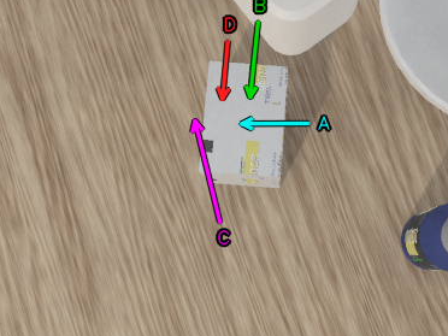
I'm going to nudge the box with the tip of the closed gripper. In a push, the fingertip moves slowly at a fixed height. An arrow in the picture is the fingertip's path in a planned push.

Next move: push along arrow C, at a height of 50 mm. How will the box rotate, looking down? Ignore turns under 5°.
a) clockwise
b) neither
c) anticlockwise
a
